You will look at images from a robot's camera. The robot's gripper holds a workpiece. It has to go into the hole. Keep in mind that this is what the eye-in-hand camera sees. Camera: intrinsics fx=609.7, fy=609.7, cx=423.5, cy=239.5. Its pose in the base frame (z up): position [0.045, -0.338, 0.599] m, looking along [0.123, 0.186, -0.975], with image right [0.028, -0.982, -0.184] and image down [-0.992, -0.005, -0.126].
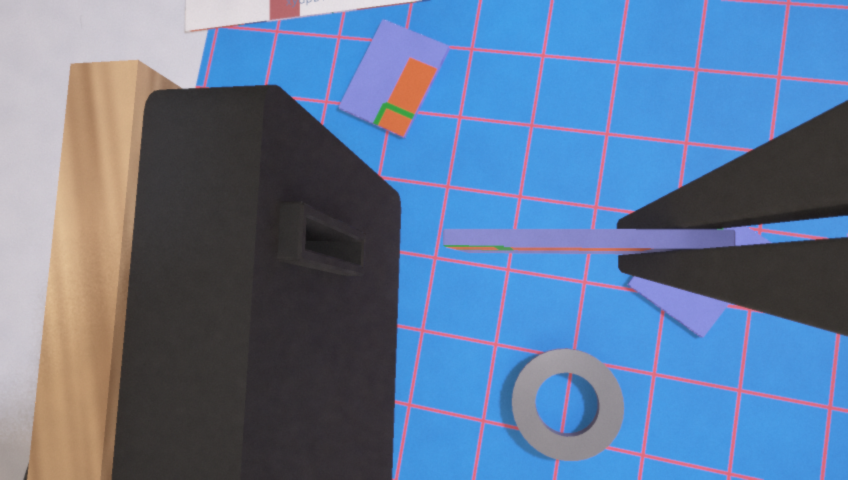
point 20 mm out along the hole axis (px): (471, 245)
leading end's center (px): (456, 242)
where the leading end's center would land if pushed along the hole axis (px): (327, 241)

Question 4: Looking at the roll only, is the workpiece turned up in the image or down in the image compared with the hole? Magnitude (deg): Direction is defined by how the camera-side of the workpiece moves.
down, 4°

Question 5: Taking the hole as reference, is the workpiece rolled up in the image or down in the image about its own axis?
down
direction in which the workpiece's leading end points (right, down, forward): [-0.98, -0.01, 0.19]
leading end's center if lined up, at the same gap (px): (461, 245)

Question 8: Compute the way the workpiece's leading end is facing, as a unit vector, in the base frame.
[0.00, 1.00, 0.00]

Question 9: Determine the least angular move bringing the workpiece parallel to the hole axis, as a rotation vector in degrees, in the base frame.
[0, 0, 0]
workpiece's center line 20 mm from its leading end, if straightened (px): (608, 243)

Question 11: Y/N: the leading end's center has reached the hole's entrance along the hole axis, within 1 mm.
no
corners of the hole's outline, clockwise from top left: (307, 216), (363, 241), (362, 265), (306, 248)

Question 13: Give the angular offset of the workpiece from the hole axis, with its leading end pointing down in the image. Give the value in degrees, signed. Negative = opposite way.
0
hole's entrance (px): (338, 244)

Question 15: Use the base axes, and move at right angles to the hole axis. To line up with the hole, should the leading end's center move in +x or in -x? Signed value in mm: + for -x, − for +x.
-0.3

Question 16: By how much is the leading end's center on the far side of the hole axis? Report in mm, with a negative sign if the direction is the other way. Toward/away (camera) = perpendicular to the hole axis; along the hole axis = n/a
-5.1

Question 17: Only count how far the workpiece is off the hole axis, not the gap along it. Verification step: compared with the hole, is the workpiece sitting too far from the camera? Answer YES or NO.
NO
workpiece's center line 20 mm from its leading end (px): (608, 243)
